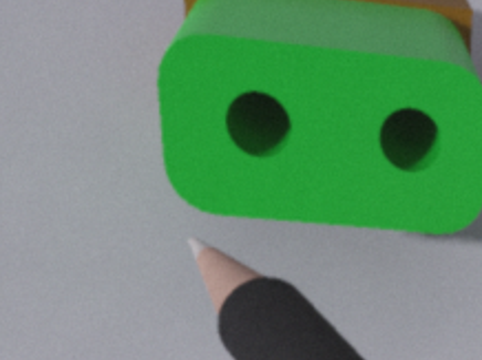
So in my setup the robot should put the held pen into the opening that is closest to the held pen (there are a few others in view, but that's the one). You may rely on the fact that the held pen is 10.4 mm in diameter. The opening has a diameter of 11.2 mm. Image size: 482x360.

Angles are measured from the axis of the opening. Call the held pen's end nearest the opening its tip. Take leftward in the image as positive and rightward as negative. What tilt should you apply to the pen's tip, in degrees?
-22°

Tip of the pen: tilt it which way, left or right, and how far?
22° to the right

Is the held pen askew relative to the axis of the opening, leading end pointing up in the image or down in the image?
up

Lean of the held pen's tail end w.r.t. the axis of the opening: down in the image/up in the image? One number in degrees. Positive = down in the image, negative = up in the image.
6

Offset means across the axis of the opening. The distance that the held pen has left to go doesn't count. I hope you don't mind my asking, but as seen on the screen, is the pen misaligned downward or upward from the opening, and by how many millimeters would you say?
Upward, 4.4 mm

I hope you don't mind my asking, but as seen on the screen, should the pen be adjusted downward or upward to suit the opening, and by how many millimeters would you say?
Downward, 4.4 mm

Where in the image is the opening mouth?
(258, 124)

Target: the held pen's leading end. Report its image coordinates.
(193, 240)

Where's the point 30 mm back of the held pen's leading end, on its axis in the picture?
(282, 342)

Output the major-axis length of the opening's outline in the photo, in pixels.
71 px

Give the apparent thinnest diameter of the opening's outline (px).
61 px

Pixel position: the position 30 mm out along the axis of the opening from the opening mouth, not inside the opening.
(248, 168)

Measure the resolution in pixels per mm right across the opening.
5.8

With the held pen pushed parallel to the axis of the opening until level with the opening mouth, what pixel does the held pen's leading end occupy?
(238, 98)
